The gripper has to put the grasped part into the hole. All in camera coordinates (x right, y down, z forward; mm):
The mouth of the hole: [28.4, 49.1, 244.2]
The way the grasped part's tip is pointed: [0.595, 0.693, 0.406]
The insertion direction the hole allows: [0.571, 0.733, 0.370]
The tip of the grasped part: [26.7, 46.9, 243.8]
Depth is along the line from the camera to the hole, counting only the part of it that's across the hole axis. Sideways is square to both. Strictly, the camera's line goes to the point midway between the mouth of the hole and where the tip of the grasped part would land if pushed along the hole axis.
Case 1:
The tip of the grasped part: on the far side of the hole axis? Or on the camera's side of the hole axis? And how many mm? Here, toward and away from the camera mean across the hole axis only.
Far side, 1 mm
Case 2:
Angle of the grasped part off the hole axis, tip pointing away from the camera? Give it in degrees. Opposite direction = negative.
2
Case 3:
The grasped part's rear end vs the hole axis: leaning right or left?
Left
